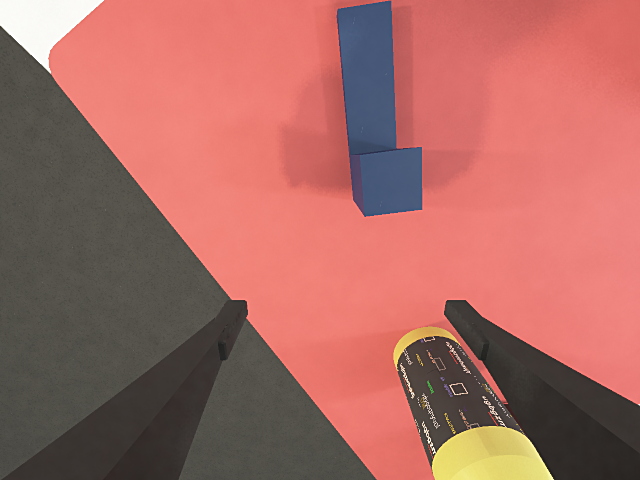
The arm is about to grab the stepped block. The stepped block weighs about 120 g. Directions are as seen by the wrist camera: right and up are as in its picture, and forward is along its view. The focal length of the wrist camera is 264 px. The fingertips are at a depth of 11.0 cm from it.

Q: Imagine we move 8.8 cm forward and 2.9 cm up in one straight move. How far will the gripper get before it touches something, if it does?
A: All the way
